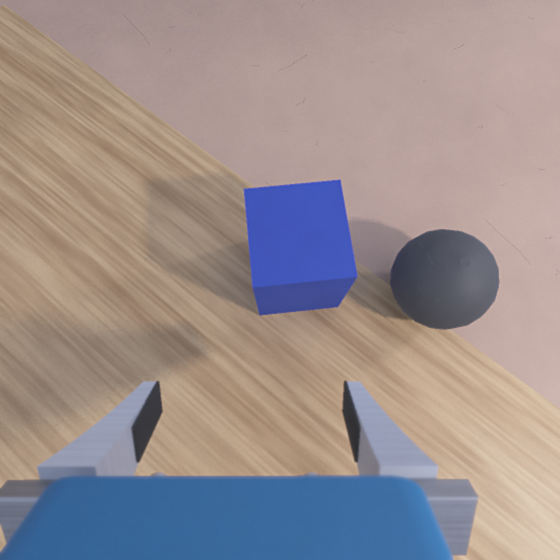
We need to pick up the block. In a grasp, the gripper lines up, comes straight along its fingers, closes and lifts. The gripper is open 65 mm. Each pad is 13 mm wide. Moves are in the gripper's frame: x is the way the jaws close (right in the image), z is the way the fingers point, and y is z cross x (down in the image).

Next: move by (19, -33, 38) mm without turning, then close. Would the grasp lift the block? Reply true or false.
true

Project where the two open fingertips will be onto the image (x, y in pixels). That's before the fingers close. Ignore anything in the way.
(225, 276) and (378, 276)

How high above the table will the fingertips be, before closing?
52 mm

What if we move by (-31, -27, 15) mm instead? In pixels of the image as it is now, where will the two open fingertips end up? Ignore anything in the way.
(83, 310) and (257, 309)

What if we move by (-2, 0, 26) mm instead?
(173, 360) and (327, 359)

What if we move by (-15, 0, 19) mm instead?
(136, 368) and (297, 368)

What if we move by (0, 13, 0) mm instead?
(164, 425) and (341, 425)

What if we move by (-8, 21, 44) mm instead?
(176, 379) and (311, 379)

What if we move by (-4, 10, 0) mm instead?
(153, 419) and (331, 419)

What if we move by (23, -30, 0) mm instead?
(222, 318) and (417, 318)
